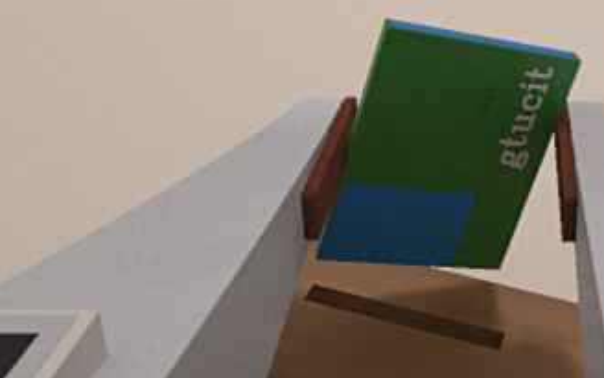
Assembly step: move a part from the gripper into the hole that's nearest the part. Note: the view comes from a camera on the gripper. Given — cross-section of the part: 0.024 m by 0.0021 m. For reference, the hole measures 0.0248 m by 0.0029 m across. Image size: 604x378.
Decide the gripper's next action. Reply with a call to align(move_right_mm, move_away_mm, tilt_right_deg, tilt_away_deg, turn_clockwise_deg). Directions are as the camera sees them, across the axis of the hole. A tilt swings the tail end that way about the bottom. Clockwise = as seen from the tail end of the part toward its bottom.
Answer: align(0.2, -4.9, -10, 1, 26)
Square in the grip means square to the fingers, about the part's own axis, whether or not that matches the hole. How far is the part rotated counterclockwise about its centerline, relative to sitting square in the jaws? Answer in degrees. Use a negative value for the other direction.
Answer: 17
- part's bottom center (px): [410, 260]
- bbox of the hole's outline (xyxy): [303, 283, 504, 350]
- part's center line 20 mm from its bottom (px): [457, 127]
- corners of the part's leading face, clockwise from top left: [314, 248], [495, 259], [499, 271], [315, 261]
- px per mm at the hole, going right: 8.2
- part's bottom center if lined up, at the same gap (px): [408, 288]
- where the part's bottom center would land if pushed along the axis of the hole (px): [406, 287]
